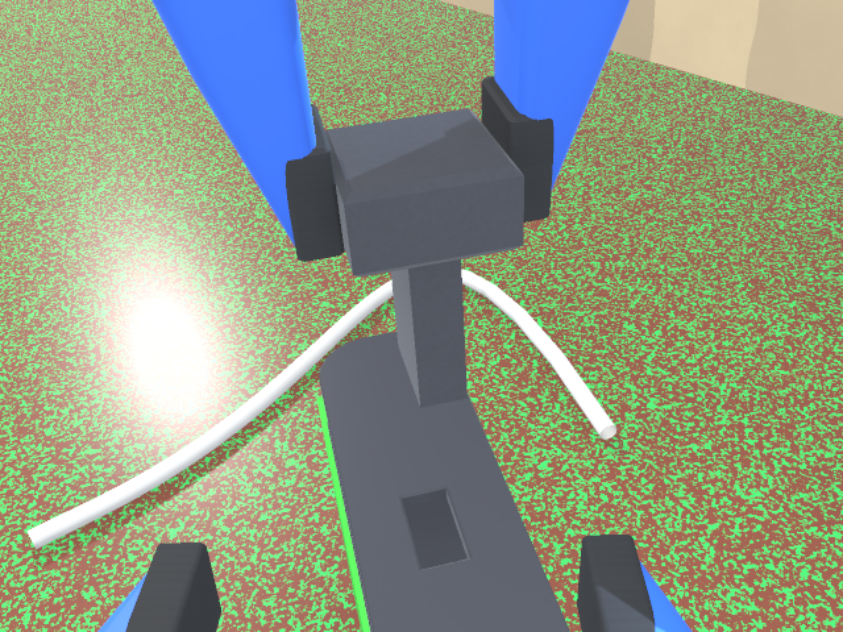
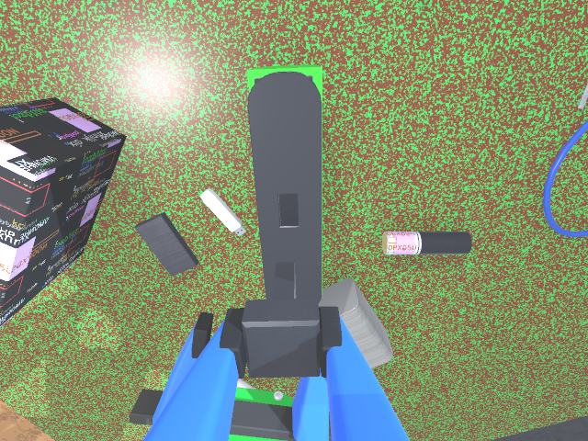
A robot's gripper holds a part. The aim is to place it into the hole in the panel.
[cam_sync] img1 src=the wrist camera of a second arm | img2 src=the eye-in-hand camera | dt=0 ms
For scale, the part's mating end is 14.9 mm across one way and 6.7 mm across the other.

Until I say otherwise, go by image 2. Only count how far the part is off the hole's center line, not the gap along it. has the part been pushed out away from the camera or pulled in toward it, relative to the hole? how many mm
pushed out away from the camera, 8 mm
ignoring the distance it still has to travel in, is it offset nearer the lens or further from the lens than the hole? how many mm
further from the lens, 8 mm
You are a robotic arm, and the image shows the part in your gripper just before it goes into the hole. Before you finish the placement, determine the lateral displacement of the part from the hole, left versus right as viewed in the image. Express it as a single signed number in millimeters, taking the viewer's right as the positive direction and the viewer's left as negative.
+1 mm
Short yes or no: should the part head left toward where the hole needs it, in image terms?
Yes
